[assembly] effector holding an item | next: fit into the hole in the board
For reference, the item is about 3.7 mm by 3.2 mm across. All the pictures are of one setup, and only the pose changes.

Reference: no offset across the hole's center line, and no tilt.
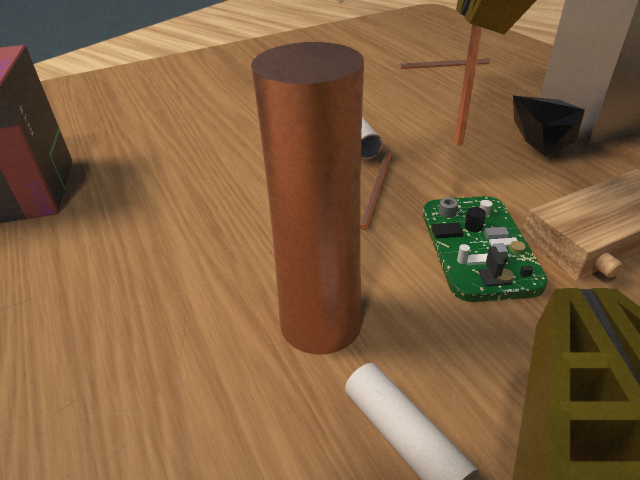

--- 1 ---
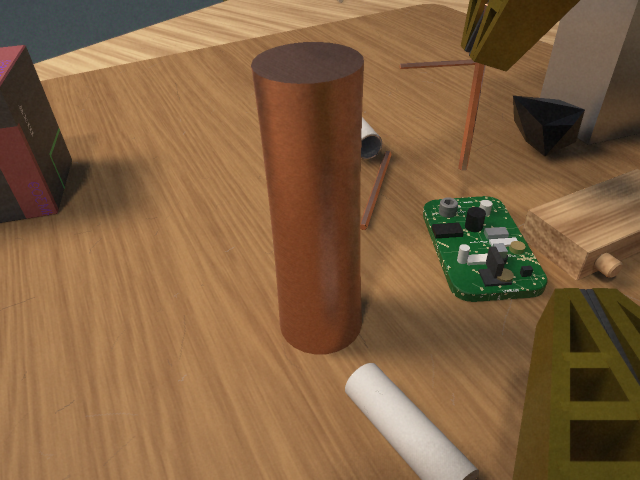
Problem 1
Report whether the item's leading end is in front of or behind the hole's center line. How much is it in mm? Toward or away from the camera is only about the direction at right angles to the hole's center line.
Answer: Behind, 3.5 mm

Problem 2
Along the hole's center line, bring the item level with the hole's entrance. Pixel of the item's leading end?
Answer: (457, 198)

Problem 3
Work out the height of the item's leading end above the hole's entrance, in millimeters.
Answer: 14.3 mm

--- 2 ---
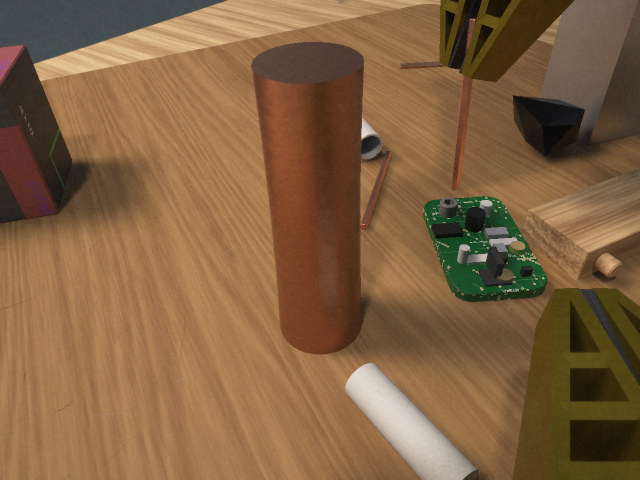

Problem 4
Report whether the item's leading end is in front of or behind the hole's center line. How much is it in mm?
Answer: In front, 5.3 mm

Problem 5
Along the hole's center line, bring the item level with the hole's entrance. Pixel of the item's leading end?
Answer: (451, 209)

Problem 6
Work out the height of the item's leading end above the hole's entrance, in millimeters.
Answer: 10.2 mm

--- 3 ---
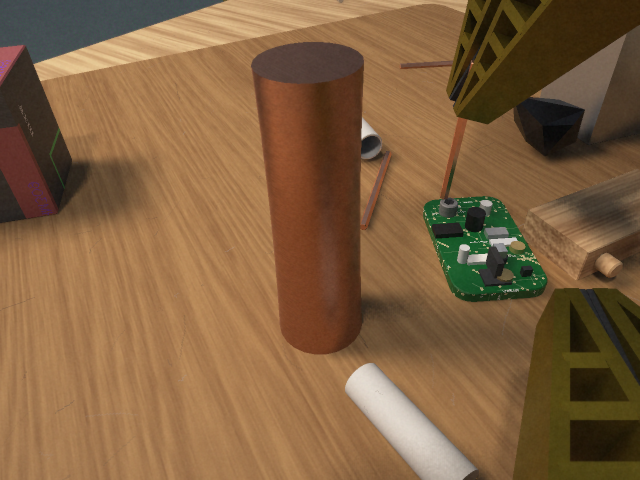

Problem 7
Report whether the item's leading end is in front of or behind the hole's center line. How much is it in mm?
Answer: Behind, 2.5 mm

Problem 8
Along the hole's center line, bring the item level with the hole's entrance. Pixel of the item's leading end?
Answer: (443, 197)

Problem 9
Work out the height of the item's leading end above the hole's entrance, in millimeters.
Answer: 0.4 mm

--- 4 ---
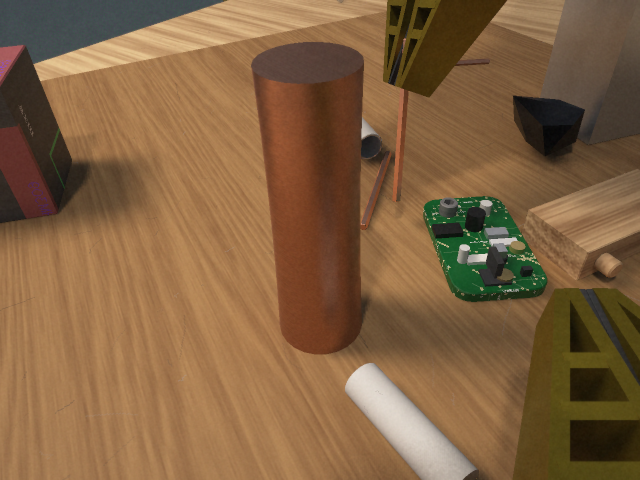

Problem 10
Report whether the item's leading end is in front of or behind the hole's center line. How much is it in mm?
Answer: In front, 6.1 mm

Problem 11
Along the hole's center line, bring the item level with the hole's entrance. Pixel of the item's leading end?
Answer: (396, 205)

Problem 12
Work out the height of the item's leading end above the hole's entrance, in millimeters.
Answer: 2.4 mm

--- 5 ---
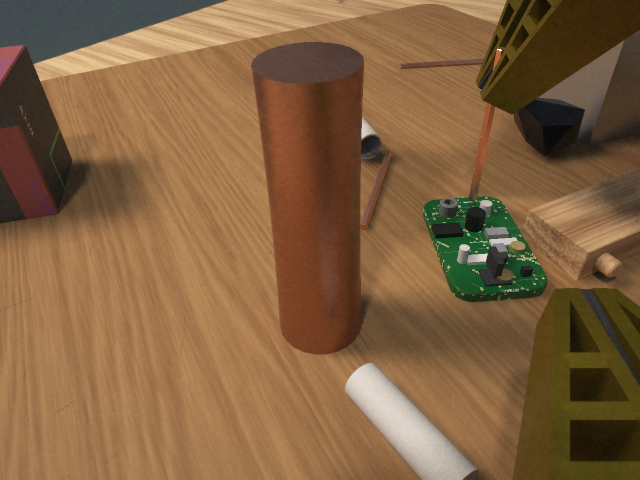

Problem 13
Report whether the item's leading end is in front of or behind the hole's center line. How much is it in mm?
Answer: Behind, 4.6 mm

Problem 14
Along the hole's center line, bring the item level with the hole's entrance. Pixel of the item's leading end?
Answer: (472, 198)

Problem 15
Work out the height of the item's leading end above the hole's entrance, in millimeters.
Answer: 0.2 mm

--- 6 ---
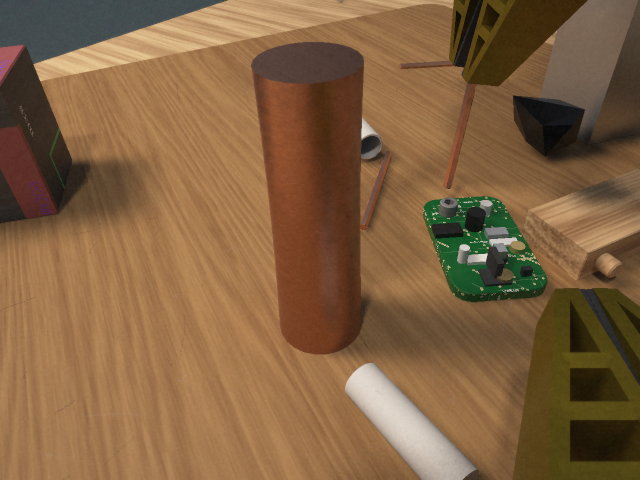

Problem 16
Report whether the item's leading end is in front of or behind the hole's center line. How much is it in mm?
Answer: In front, 1.0 mm

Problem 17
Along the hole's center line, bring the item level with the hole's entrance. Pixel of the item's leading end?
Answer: (444, 202)

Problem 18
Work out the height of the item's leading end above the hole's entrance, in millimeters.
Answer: 7.6 mm

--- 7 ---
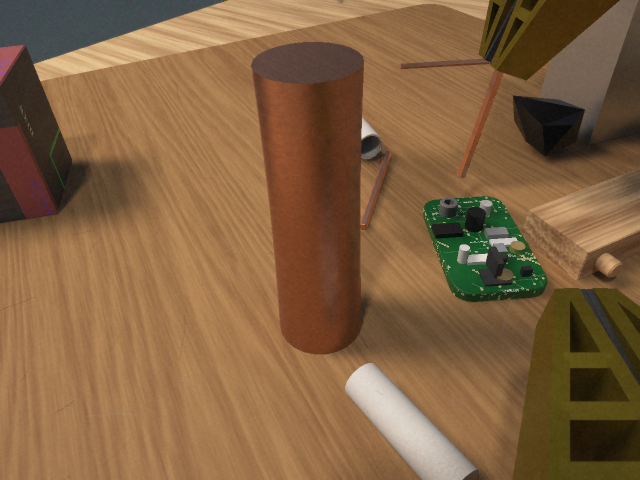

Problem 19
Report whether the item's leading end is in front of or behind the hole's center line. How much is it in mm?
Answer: Behind, 1.8 mm

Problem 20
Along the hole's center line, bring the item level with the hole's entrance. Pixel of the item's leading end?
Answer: (456, 200)

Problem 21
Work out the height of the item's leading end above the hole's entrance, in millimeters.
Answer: 12.0 mm
